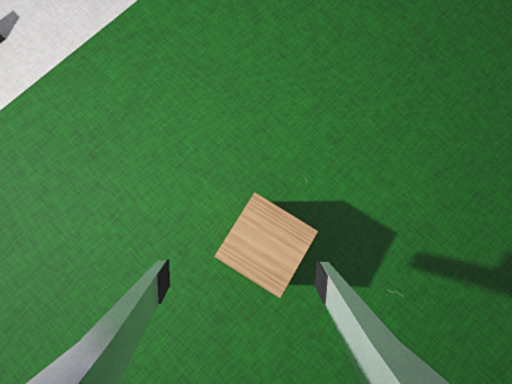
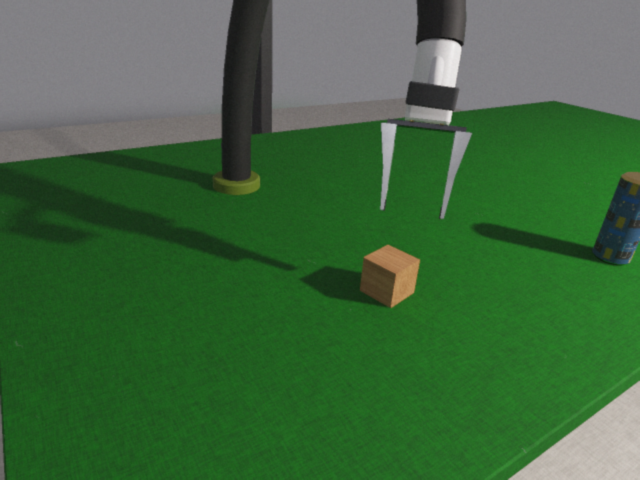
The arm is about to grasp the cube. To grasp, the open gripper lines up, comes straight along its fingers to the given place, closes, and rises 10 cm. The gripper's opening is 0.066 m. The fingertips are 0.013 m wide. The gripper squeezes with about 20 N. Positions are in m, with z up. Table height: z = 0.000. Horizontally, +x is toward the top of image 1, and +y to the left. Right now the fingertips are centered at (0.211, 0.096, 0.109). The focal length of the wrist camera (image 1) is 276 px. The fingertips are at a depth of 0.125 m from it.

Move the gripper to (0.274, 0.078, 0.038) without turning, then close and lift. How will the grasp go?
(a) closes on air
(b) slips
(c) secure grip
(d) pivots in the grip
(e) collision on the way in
a

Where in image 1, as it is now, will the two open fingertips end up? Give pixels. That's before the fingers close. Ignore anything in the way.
(223, 171) and (312, 173)

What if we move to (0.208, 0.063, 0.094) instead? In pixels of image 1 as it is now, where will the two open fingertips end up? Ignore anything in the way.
(244, 275) and (373, 275)

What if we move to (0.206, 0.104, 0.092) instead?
(162, 279) and (291, 280)
